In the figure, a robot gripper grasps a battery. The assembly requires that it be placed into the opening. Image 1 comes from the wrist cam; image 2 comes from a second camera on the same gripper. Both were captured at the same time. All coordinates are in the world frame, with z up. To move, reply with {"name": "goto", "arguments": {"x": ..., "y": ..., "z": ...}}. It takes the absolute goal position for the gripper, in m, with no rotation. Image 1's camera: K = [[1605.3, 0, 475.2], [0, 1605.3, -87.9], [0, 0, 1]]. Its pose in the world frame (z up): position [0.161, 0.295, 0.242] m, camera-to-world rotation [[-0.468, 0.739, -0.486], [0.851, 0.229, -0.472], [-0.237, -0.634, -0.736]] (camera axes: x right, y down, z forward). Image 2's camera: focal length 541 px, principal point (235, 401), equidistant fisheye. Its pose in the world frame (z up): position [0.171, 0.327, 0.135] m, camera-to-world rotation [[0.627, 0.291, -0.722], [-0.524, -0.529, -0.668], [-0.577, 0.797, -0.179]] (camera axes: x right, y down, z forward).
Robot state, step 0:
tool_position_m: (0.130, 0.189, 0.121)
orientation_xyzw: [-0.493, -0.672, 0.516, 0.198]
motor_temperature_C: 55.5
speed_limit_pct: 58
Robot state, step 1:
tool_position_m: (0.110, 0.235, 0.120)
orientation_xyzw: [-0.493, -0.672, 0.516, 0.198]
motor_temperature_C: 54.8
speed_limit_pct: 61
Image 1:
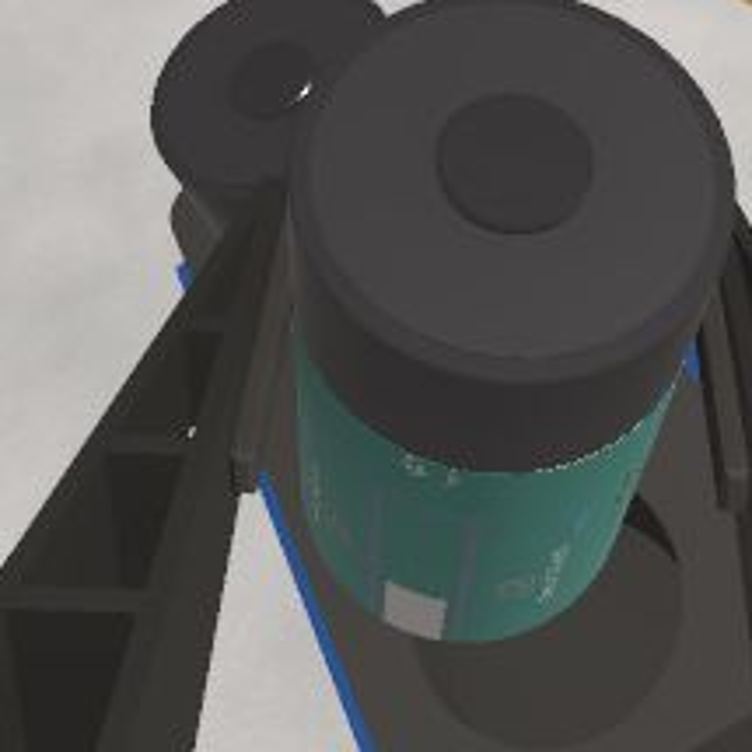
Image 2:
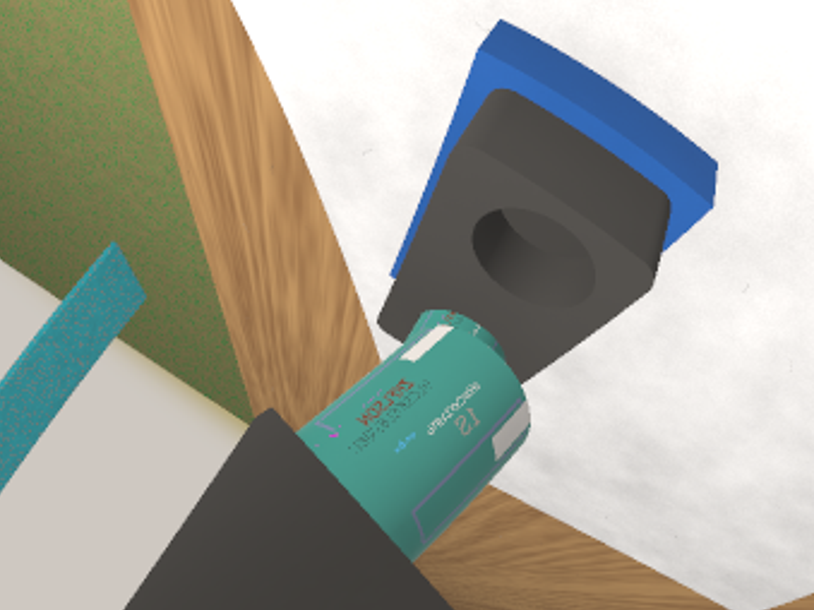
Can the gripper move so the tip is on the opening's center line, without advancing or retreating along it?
{"name": "goto", "arguments": {"x": 0.110, "y": 0.235, "z": 0.120}}
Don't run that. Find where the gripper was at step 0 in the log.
(0.130, 0.189, 0.121)
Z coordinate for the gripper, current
0.120 m
